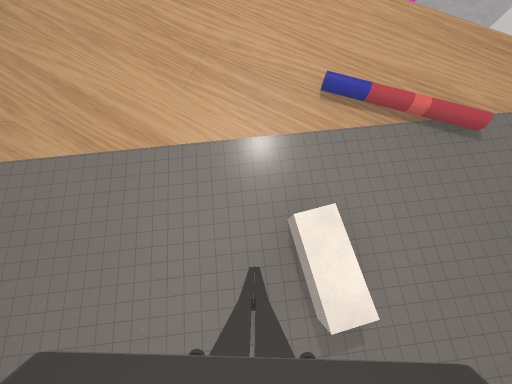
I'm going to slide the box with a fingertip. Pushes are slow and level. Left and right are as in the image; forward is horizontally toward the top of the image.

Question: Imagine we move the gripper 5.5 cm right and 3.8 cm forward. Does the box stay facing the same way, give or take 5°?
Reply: No

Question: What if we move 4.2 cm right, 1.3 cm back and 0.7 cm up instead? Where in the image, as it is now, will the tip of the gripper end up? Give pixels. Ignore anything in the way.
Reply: (320, 294)
